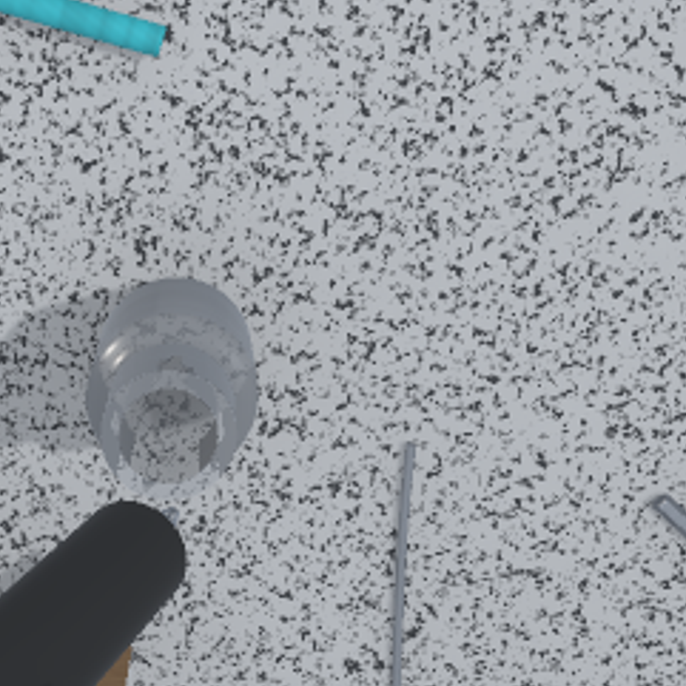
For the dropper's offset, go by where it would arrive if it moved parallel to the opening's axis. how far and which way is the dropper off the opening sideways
2 mm right
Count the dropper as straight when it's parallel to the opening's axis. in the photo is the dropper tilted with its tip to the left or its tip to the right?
right
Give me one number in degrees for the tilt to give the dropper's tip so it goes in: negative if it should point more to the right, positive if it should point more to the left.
+19°
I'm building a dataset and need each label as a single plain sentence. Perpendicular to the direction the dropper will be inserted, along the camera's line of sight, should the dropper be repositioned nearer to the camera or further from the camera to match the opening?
It should be repositioned nearer to the camera.
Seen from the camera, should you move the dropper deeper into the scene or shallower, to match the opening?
Shallower
